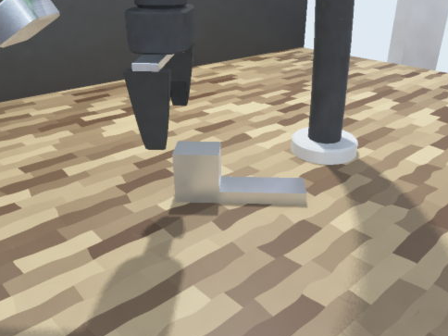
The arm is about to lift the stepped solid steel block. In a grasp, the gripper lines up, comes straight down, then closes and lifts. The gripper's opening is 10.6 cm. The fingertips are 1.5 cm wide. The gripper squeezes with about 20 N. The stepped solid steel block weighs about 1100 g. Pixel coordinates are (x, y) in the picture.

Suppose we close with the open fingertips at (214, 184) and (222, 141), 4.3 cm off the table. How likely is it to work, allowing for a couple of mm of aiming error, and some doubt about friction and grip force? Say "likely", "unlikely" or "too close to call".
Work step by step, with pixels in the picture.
Way in: clear.
The fingers overlap it by 1.4 cm from their tips.
Width at the pads: 3.5 cm
Once gripped, the pads press on it head-on.
Weight: about 1100 g
Center of mass: (219, 177), 0.1 cm horizontally from the middle of where it's gripped
The pads can hold that.
Answer: likely
